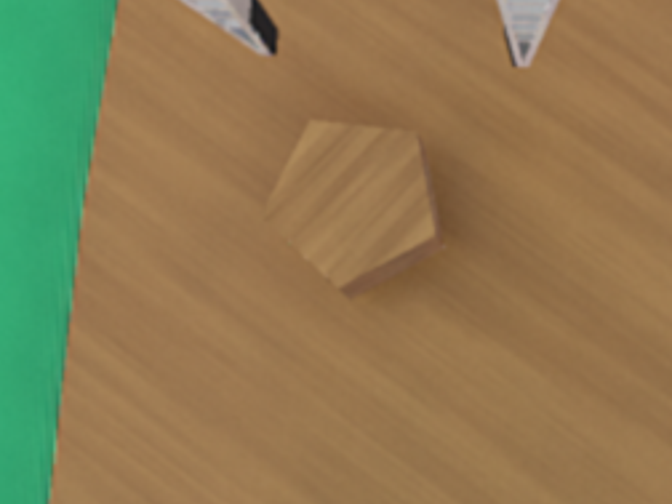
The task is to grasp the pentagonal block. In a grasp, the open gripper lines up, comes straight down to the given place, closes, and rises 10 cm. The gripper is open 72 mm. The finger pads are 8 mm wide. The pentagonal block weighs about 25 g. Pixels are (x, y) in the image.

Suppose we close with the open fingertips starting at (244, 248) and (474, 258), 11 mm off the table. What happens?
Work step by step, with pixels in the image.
Way in: clear.
The fingers overlap it by 10 mm from their tips.
They only catch its edge, so the first finger pushes it aside.
Answer: A finger catches its edge, and pushes it aside.
